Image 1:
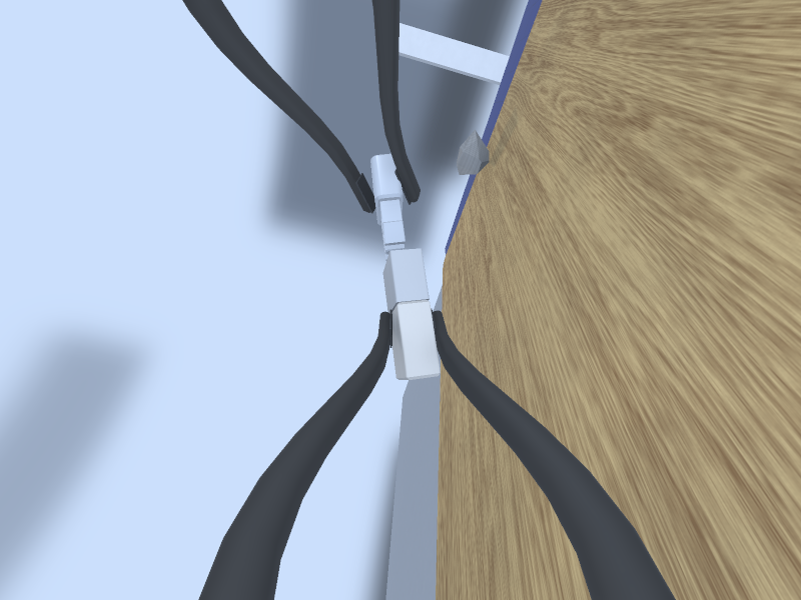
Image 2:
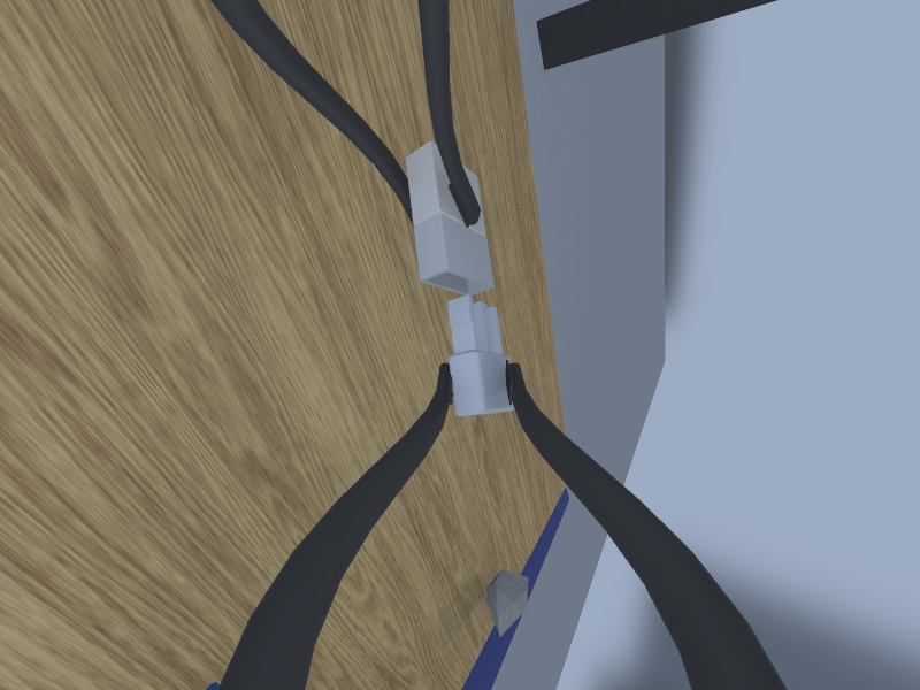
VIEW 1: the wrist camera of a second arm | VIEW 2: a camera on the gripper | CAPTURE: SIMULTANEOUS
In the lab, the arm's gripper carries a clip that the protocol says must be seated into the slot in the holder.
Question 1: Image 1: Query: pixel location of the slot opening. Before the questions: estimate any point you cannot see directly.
(400, 262)
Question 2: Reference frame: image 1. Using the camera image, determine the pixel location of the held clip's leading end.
(395, 252)
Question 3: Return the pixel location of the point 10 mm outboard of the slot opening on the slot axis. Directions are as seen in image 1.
(397, 238)
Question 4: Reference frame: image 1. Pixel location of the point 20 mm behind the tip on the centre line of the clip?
(389, 207)
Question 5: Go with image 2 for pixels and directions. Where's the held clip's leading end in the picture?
(473, 304)
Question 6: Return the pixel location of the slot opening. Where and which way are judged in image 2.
(459, 284)
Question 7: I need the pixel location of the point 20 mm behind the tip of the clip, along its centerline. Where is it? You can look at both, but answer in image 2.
(481, 362)
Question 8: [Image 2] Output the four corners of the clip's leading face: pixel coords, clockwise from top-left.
(447, 301), (468, 294), (496, 307), (477, 313)
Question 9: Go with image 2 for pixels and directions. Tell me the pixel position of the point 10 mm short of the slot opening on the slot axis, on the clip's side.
(463, 313)
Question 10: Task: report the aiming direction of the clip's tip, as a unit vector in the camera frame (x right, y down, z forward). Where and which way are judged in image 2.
[-0.13, -0.97, 0.20]
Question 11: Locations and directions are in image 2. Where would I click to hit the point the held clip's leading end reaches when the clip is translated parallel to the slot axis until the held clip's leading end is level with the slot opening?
(470, 287)
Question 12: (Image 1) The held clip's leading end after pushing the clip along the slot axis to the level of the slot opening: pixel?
(397, 266)
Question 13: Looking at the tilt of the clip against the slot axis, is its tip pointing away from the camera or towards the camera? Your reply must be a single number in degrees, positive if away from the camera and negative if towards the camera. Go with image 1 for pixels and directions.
0
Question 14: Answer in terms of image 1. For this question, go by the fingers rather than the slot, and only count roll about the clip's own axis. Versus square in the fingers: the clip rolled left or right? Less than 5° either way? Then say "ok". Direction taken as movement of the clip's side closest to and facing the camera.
right
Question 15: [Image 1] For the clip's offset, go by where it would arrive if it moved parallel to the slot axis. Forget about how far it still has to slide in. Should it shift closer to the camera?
Yes
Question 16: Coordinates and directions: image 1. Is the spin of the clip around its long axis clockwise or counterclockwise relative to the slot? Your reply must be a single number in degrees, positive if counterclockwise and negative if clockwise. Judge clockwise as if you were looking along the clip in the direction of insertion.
-7
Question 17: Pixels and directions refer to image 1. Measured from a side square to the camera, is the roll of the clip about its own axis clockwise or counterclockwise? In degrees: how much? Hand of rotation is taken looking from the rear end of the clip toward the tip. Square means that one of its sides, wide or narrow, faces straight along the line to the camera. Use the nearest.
3° counterclockwise
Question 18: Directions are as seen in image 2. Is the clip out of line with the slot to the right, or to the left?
right
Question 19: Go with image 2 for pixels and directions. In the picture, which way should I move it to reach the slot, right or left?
left
